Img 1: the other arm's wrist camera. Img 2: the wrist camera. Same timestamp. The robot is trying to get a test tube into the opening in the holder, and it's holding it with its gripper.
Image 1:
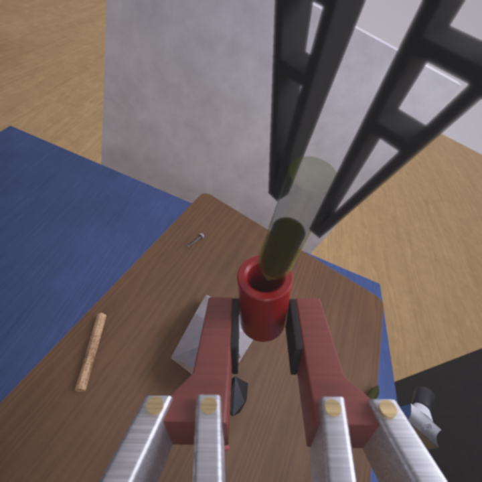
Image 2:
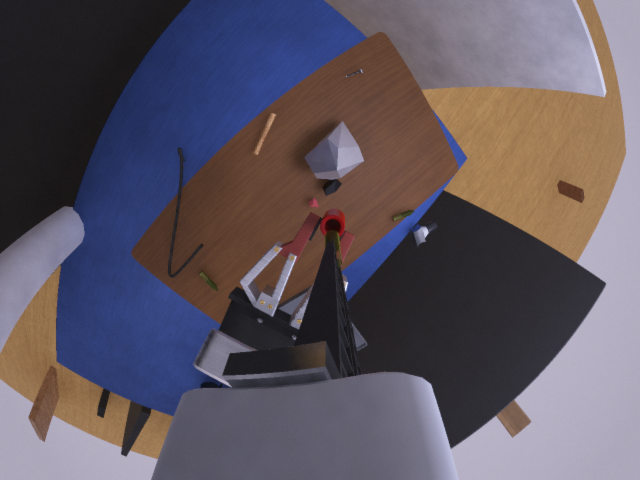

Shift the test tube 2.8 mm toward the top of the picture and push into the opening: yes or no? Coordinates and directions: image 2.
No. Tilt the test tube's tail end 4 degrees to the left and 10 degrees toward the top of the picture, pivoting on its leading end. Then make that move, and push it straight in.
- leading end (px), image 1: (268, 276)
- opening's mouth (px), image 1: (264, 275)
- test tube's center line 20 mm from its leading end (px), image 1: (282, 245)
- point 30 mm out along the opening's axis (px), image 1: (268, 214)
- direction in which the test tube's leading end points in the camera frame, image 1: [-0.12, 0.55, 0.83]
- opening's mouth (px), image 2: (332, 227)
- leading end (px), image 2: (331, 231)
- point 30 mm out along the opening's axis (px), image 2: (330, 236)
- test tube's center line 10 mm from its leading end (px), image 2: (332, 236)
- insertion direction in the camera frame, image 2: [0.08, -0.25, 0.97]
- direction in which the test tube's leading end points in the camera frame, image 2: [0.00, -0.42, 0.91]
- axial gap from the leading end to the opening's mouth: 3.1 mm
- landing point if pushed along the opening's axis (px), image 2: (332, 230)
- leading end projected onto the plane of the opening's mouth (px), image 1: (268, 281)

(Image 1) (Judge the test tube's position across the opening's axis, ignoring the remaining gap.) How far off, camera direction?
2.5 mm too close to the camera.

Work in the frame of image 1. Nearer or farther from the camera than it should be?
nearer

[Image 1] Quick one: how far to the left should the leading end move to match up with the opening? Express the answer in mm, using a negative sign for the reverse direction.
1.4

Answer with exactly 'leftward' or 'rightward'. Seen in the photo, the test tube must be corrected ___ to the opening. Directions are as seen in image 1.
leftward
